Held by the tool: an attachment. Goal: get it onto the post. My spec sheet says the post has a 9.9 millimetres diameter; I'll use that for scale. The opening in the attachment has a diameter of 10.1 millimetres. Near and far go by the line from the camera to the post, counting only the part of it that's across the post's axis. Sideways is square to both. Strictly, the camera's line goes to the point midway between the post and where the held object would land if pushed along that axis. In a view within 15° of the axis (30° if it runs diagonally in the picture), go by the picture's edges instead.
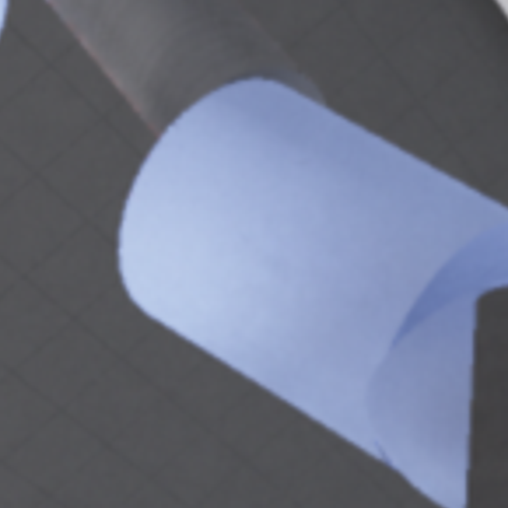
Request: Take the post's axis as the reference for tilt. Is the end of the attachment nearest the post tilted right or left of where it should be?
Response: left
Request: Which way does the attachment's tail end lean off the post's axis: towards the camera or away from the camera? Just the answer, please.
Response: away
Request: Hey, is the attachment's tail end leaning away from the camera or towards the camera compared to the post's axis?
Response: away
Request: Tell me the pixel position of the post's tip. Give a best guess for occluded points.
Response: (257, 136)
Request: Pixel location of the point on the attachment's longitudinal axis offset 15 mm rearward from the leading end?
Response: (398, 306)
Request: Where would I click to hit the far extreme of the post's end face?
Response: (293, 182)
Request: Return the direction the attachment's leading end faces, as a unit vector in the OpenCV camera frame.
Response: [-0.81, -0.47, 0.36]
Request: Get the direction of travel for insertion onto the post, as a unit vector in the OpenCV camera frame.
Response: [-0.56, -0.59, 0.57]
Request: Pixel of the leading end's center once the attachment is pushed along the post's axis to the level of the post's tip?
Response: (198, 176)
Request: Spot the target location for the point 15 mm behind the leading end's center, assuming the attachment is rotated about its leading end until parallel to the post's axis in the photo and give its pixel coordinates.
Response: (327, 336)
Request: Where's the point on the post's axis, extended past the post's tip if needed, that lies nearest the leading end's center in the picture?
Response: (277, 159)
